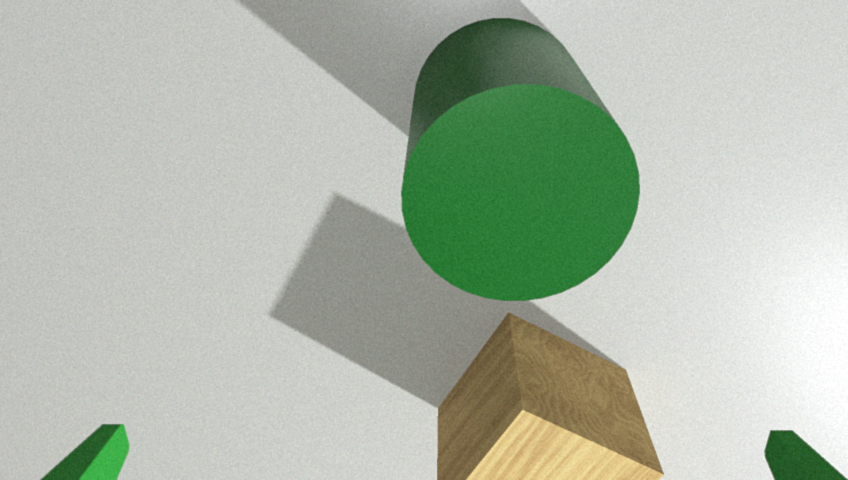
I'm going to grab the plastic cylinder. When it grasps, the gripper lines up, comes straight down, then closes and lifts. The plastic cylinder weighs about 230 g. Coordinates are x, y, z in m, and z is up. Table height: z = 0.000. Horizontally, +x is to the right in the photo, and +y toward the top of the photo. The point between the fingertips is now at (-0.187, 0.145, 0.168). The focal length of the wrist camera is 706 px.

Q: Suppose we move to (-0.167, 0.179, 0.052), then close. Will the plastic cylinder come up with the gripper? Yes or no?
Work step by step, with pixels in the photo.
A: Open fingertips: (337, 52) and (700, 50)
Their height above the table: 0.052 m
Way in: clear.
The fingers overlap it by 0.033 m from their tips.
They meet a corner or a slope.
That's too steep for friction to hold.
Answer: No
